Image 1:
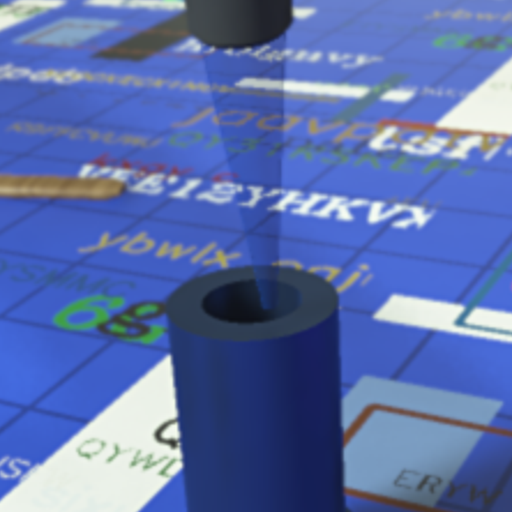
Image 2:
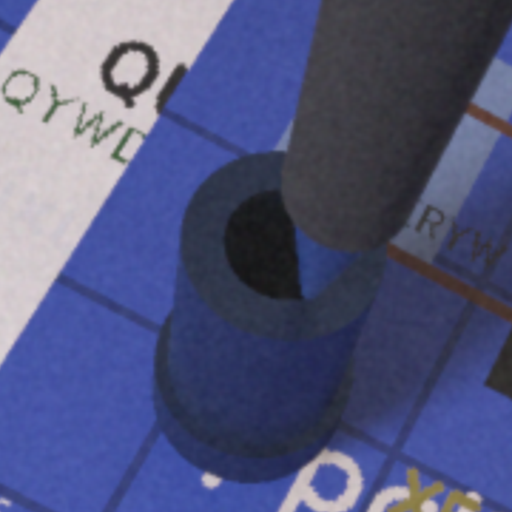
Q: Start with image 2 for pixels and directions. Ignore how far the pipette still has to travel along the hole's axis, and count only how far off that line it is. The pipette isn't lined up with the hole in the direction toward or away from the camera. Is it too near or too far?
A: Too near
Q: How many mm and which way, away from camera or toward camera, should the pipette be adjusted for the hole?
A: 6 mm away from the camera.
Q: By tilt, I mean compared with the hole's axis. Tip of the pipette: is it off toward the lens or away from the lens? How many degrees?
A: Away from the lens, 10°
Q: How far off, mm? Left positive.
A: -4 mm
